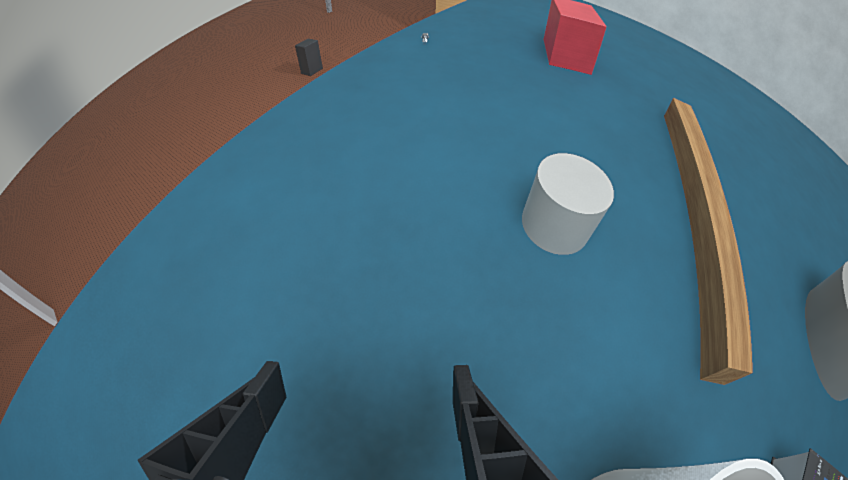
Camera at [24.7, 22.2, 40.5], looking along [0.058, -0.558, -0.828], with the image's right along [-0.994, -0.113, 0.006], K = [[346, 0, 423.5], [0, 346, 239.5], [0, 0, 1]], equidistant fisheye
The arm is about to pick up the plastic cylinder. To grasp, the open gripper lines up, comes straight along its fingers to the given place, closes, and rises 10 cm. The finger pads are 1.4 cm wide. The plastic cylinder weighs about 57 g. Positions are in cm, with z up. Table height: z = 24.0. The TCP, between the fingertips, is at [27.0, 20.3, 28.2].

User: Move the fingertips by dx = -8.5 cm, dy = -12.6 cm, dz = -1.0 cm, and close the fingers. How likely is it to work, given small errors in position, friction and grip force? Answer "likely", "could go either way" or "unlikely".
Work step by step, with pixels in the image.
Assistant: Open fingertips: [508, 172] and [604, 176]
Their height above the table: 3.2 cm
Way in: clear.
The fingers overlap it by 1.7 cm from their tips.
Width at the pads: 4.4 cm
Once gripped, the pads press on it head-on.
Weight: about 57 g
Center of mass: [565, 204]
The pads can hold that.
Answer: likely
